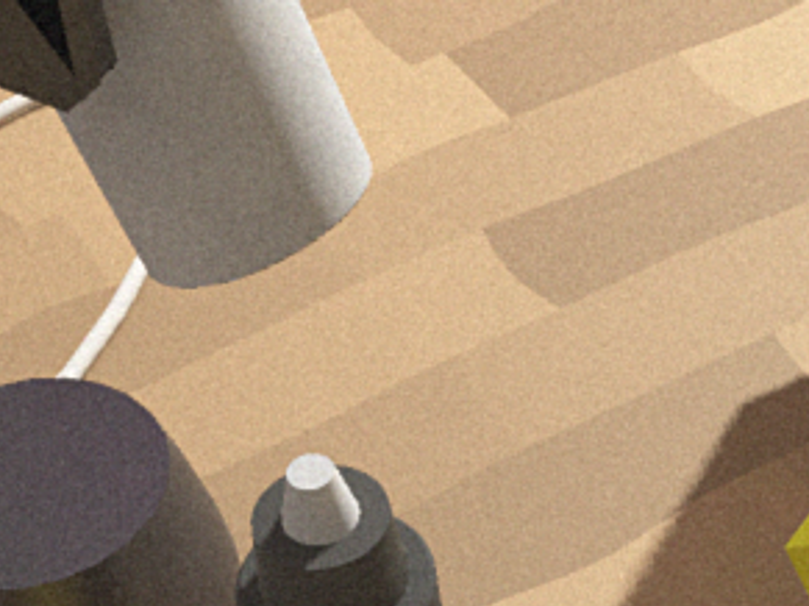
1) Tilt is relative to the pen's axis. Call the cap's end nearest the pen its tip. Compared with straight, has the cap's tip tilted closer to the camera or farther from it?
Closer to the camera.
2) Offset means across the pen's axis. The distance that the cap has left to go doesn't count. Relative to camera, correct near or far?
Far
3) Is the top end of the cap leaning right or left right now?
Left
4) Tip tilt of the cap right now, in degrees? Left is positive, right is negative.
-14°
